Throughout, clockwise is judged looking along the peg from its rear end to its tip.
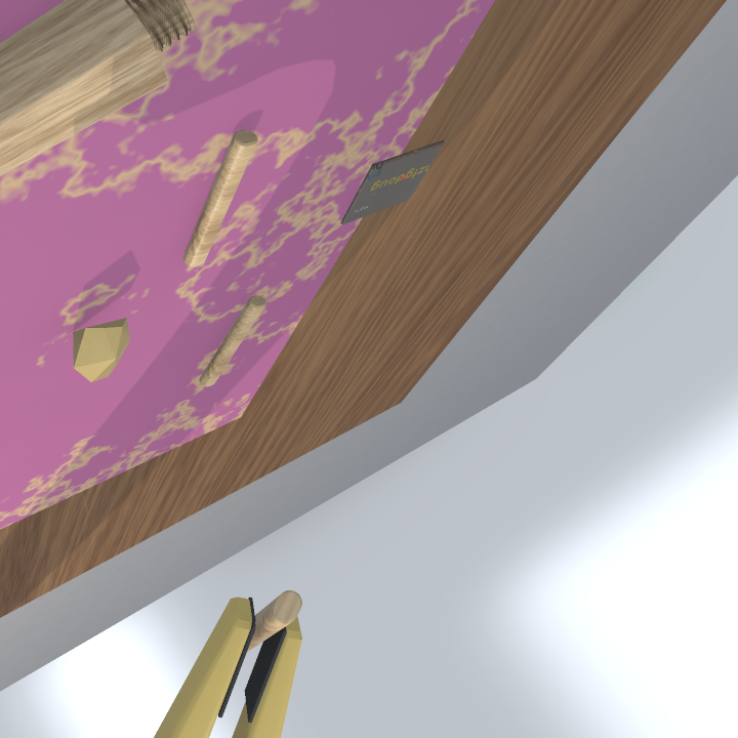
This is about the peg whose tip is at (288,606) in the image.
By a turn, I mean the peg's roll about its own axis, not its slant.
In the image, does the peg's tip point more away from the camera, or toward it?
Toward
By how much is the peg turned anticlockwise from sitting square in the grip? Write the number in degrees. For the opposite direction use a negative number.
17
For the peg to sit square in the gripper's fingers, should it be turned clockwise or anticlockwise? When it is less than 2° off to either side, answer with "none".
Clockwise
